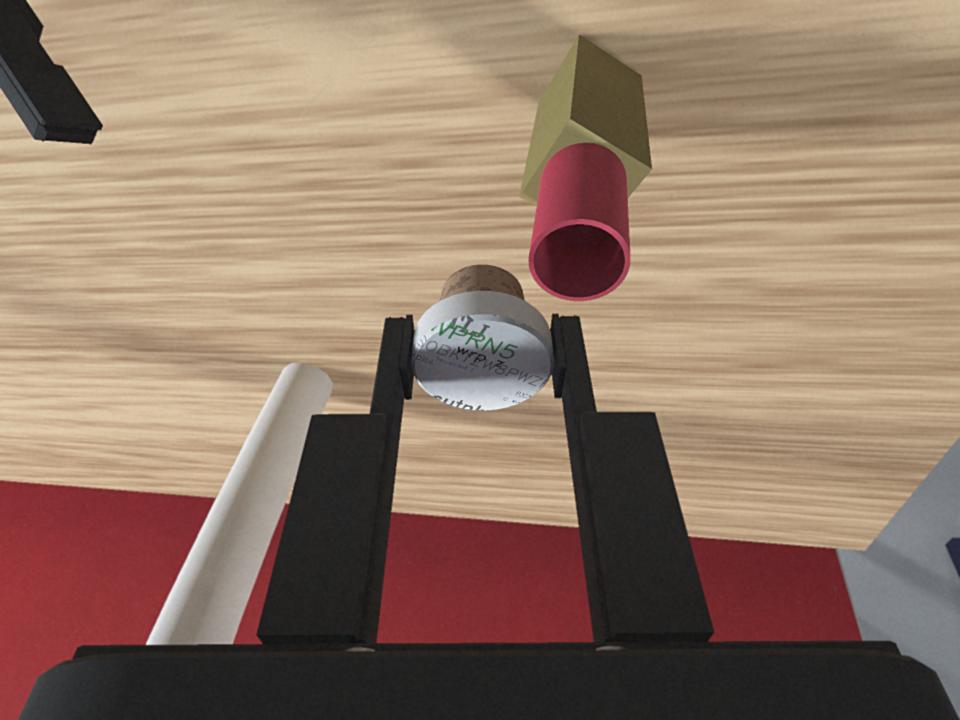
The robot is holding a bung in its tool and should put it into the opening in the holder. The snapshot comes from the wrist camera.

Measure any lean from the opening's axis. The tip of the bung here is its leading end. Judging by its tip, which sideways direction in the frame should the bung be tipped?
Right

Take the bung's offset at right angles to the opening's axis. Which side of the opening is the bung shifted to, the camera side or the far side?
The far side, 5.6 mm.

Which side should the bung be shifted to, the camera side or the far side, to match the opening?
The camera side, 5.6 mm.

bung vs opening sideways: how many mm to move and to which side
26.3 mm, right

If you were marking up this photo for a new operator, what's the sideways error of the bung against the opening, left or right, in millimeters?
Left, 26.3 mm

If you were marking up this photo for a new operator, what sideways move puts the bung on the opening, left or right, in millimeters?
Right, 26.3 mm
